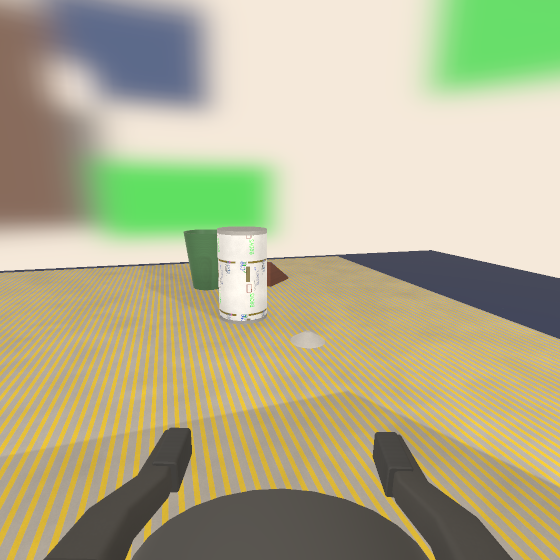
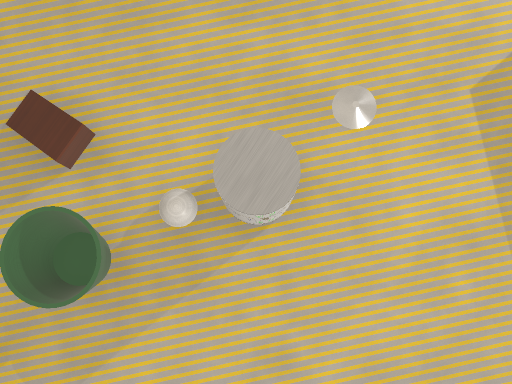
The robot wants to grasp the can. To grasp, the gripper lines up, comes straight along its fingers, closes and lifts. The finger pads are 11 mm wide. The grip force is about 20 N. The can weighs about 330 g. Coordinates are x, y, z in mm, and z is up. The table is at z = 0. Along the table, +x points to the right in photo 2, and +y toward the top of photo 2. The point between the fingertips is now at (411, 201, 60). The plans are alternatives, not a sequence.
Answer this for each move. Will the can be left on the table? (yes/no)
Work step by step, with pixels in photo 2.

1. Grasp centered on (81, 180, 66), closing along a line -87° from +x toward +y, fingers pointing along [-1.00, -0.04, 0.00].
Open fingertips: (248, 134) and (252, 232)
Their height above the table: 66 mm
Way in: clear.
The fingers overlap it by 39 mm from their tips.
Width at the pads: 65 mm
Once gripped, the pads press on it head-on.
Weight: about 330 g
Center of mass: (257, 180)
The pads can hold that.
Answer: no

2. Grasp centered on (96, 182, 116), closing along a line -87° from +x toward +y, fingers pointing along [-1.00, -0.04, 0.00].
Open fingertips: (266, 120) and (271, 226)
Their height above the table: 116 mm
Way in: clear.
The fingers overlap it by 24 mm from their tips.
Width at the pads: 61 mm
Once gripped, the pads press on it about 20° from head-on.
Weight: about 330 g
Center of mass: (257, 180)
The pads can hold that.
Answer: no
